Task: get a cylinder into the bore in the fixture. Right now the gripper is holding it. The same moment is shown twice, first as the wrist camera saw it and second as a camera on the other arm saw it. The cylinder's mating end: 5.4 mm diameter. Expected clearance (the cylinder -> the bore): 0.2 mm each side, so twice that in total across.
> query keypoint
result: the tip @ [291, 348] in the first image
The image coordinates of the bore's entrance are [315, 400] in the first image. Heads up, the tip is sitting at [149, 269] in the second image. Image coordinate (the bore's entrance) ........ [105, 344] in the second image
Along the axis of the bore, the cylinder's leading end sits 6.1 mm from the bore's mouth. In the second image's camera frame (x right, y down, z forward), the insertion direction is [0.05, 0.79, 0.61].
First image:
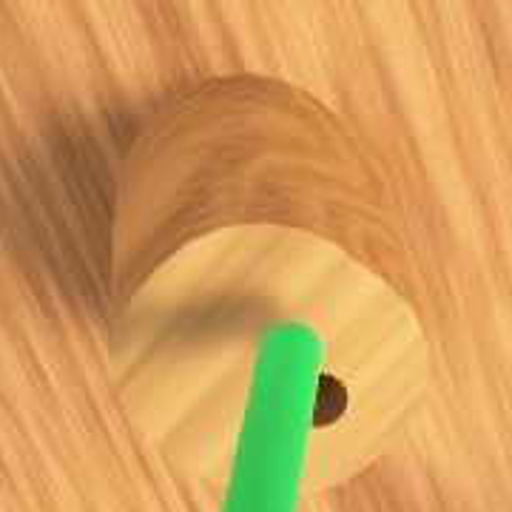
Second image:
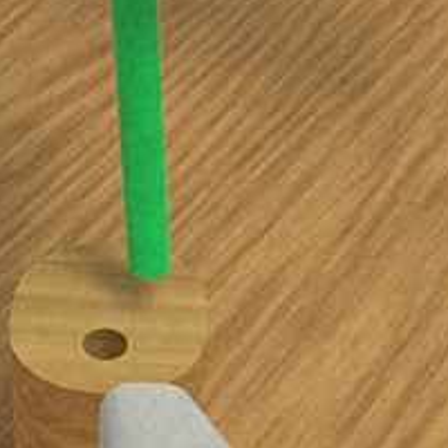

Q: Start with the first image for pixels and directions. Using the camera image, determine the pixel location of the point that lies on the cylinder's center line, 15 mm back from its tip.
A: [273, 437]
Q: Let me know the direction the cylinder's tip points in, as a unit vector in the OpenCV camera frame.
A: [0.18, -0.60, 0.78]
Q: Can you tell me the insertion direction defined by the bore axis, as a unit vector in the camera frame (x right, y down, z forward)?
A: [0.02, -0.63, 0.77]
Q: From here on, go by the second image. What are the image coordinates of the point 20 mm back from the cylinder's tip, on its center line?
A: [141, 129]
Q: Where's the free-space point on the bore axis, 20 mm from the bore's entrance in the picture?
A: [105, 221]
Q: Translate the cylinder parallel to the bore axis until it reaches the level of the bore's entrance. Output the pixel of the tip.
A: [148, 304]
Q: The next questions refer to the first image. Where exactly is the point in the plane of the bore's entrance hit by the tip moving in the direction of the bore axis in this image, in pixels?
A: [287, 313]
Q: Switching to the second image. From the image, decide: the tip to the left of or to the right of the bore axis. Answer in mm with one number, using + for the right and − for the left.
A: 5.4
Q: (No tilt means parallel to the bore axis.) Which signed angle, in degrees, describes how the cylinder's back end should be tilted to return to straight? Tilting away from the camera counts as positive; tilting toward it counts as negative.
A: -8°
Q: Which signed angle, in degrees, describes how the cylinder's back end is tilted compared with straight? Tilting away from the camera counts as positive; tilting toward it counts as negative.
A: +8°
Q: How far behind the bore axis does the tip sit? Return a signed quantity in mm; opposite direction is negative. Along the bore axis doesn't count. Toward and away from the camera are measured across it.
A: 7.5
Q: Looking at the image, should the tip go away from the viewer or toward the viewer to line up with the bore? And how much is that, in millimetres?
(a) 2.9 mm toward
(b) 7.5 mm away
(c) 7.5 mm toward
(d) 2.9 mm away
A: c
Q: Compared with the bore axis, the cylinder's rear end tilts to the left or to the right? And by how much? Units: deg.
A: 4° left
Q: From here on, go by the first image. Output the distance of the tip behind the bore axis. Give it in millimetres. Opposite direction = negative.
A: -9.1
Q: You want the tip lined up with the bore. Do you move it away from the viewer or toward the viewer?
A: Away
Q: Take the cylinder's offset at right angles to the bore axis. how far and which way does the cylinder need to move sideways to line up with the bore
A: 1.5 mm right
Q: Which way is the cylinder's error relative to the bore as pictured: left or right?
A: Left
